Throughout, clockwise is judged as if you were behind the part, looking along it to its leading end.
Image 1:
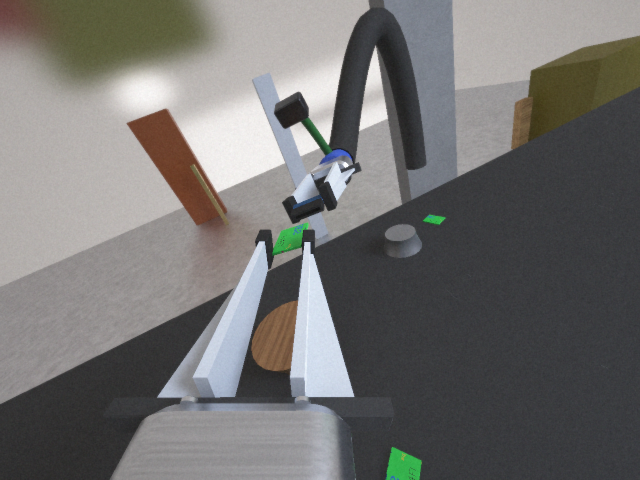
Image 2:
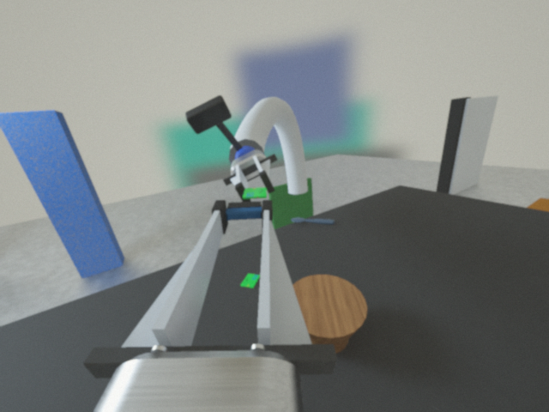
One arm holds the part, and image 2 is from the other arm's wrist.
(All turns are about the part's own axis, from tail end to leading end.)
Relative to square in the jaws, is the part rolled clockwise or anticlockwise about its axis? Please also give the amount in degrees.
23° anticlockwise

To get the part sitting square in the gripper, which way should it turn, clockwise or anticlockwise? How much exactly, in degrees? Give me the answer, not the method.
23° clockwise
